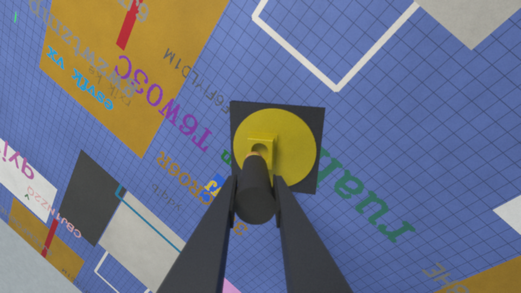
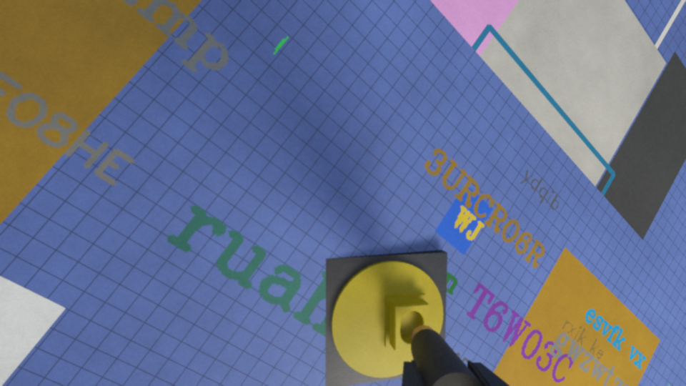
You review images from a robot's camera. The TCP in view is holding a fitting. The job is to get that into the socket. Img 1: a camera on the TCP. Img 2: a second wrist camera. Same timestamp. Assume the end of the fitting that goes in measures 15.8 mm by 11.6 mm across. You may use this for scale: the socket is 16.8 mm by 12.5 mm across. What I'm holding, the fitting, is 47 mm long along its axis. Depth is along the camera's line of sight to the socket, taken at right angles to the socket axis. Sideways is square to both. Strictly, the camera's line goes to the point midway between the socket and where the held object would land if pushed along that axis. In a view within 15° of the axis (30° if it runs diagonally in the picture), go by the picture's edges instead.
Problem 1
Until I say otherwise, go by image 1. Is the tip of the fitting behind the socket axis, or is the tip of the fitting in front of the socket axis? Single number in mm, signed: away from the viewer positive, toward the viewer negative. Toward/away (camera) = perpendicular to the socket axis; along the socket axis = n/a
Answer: -0.2

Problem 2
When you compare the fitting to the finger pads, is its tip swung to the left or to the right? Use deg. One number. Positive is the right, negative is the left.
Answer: 0

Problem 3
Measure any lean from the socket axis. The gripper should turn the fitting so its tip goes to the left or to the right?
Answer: So the tip goes to the right.

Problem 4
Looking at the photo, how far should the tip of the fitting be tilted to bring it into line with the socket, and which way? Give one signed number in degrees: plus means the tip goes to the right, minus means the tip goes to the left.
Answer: 14°

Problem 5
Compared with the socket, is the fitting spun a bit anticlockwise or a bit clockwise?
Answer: anticlockwise

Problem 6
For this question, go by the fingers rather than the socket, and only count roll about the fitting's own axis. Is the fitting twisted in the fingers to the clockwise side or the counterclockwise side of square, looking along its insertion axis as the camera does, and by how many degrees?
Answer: the counterclockwise side, 14 degrees
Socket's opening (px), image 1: (259, 154)
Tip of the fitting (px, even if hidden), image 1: (255, 161)
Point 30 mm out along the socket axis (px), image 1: (248, 173)
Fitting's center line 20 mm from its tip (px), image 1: (255, 177)
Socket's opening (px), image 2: (412, 327)
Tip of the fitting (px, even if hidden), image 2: (424, 341)
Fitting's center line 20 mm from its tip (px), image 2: (436, 364)
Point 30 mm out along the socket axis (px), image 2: (443, 361)
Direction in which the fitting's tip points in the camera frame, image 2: [0.02, 0.01, 1.00]
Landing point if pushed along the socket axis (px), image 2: (412, 327)
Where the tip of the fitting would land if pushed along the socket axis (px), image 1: (259, 154)
